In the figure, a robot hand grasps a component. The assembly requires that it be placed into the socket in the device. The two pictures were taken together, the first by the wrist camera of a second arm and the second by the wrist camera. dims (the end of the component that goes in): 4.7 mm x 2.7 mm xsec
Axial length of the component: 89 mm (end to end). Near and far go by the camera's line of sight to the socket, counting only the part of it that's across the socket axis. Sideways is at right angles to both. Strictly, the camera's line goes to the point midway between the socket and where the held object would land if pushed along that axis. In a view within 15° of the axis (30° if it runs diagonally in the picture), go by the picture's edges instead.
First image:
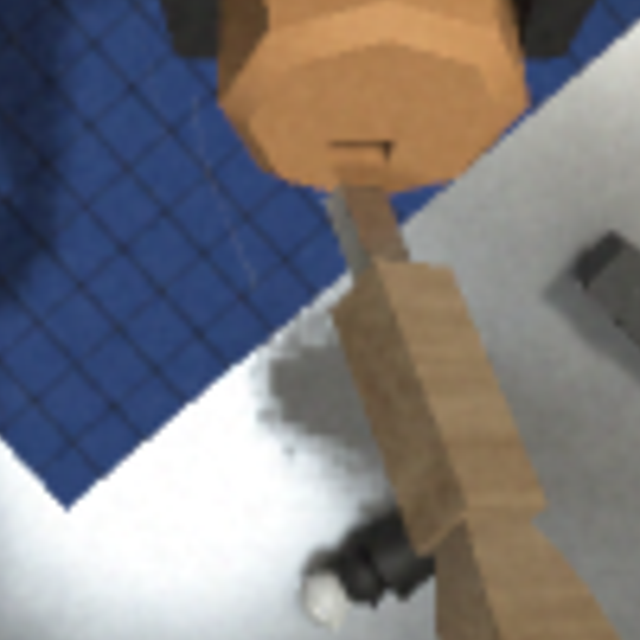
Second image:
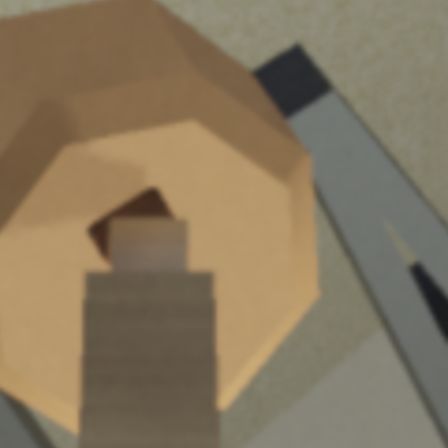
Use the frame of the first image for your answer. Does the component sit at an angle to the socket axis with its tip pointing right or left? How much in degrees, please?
Left, 14.4 degrees
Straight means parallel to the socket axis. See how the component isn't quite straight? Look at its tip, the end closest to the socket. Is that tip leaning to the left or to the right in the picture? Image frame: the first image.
Left
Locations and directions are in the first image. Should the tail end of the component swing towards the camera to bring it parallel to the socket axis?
Yes
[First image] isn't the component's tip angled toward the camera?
yes
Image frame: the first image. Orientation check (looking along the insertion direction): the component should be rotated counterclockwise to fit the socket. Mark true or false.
True
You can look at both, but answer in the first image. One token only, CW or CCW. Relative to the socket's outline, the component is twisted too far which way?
CW
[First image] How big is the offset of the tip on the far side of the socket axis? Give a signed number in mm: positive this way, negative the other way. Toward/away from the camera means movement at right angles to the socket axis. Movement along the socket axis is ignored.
0.8
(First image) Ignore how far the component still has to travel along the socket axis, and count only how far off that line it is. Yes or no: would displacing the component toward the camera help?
Yes
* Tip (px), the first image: (353, 194)
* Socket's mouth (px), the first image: (360, 151)
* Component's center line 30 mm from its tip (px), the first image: (475, 514)
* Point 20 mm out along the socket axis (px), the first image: (375, 355)
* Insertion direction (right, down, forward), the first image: [0.00, -0.81, 0.59]
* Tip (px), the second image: (149, 235)
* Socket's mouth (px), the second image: (131, 225)
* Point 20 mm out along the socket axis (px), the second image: (210, 376)
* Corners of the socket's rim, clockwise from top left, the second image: (83, 228), (155, 182), (179, 223), (107, 267)
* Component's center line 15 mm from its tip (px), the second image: (149, 376)
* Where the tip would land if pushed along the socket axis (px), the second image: (135, 209)
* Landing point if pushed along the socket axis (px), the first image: (351, 157)
